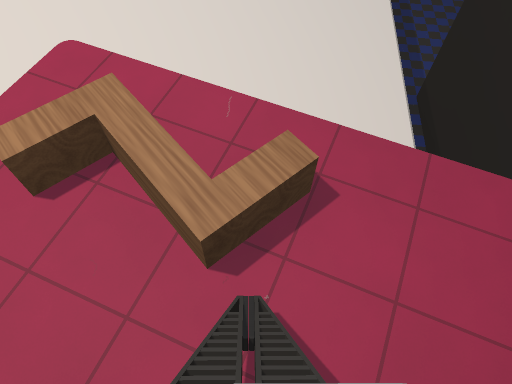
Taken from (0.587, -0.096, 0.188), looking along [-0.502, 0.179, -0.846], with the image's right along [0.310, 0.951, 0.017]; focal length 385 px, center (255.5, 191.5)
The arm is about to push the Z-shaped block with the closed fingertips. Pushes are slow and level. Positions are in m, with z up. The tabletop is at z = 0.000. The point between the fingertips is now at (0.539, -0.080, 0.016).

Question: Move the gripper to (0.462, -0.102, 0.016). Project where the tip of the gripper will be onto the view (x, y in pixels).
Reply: (166, 176)

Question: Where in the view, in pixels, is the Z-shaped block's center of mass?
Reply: (156, 164)

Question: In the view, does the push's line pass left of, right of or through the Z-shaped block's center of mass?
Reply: Through it

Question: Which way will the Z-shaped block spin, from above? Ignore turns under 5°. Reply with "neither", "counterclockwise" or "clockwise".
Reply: neither
